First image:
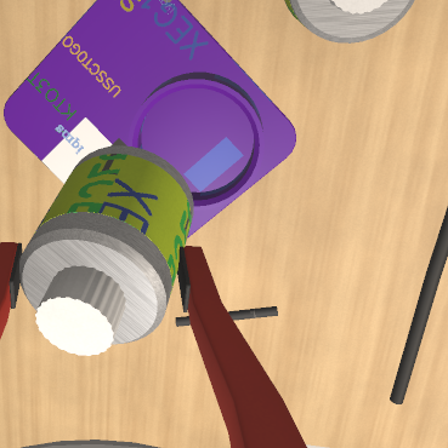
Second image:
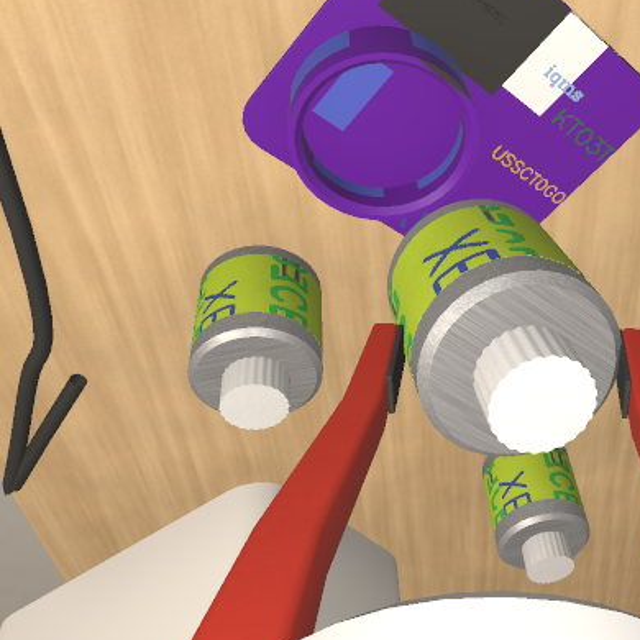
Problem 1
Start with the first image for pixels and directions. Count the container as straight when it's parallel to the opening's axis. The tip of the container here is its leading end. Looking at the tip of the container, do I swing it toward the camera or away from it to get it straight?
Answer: Away
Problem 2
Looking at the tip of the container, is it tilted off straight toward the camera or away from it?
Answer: Toward
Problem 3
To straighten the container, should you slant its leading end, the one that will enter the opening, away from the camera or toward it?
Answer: away
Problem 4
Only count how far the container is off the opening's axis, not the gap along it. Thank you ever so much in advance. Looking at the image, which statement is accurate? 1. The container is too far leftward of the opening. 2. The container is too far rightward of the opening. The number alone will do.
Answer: 1
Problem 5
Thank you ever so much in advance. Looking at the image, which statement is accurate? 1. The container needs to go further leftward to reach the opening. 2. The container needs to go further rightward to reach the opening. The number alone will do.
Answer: 2
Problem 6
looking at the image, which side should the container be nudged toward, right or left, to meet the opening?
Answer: right
